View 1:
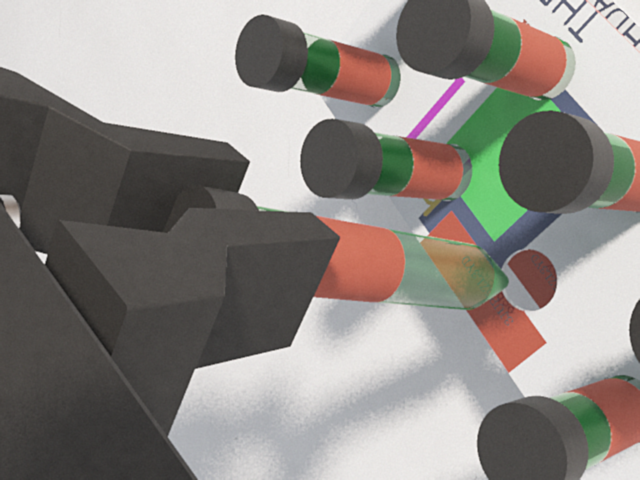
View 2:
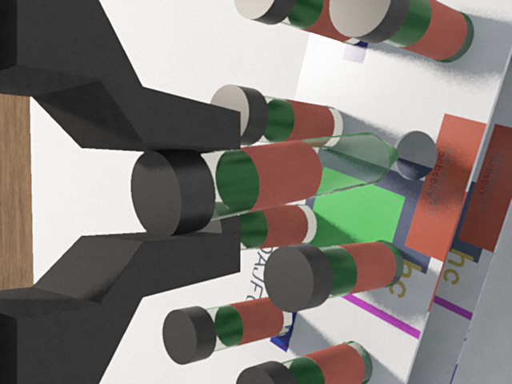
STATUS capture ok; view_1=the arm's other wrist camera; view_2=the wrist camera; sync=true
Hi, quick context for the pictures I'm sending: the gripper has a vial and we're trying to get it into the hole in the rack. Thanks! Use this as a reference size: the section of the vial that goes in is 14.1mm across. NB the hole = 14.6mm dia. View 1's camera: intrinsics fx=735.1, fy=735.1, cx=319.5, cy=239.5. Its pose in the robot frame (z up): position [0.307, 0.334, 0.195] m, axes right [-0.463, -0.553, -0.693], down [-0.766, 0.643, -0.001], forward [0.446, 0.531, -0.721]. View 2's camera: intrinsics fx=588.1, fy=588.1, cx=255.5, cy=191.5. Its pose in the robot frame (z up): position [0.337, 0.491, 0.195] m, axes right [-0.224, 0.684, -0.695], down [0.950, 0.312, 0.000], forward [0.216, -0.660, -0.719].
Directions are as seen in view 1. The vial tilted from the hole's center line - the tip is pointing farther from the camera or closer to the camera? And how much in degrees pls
4.7° closer

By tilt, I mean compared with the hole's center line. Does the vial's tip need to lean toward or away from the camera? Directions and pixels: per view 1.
It needs to lean away from the camera.

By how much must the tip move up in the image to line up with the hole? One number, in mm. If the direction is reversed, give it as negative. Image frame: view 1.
-0.2

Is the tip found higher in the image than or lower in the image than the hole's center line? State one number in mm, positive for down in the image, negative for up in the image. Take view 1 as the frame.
-0.2

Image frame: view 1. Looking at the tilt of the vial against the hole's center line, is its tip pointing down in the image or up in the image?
Down

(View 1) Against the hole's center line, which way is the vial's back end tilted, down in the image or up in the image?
Up

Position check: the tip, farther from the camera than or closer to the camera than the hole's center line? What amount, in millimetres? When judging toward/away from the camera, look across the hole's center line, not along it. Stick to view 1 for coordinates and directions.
0.1 mm farther

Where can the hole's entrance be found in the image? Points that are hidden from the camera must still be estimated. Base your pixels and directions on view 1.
(528, 280)

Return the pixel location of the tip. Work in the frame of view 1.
(502, 281)

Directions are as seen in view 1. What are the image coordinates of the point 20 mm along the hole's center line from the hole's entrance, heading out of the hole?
(482, 283)

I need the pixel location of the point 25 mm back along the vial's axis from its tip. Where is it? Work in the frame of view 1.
(428, 271)

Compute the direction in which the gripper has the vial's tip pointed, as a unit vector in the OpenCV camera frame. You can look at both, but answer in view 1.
[0.75, 0.12, 0.65]

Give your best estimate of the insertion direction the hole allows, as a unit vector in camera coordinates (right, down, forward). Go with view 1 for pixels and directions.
[0.69, 0.00, 0.72]

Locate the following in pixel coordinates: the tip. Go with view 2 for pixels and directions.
(393, 154)

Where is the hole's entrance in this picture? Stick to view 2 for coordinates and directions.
(414, 155)

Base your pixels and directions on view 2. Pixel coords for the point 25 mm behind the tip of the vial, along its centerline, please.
(338, 163)

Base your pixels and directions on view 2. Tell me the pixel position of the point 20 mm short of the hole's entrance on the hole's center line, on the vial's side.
(377, 151)

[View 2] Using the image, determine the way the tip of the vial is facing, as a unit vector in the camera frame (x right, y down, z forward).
[0.72, -0.14, 0.68]

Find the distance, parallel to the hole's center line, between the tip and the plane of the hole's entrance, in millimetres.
11.5 mm

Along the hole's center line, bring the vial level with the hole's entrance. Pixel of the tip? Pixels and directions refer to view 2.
(414, 155)

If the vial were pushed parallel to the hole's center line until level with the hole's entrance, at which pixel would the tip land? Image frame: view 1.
(527, 279)

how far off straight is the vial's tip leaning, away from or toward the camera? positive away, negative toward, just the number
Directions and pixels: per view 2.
-1.7°

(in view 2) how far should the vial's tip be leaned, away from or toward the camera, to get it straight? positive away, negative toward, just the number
+1.7°
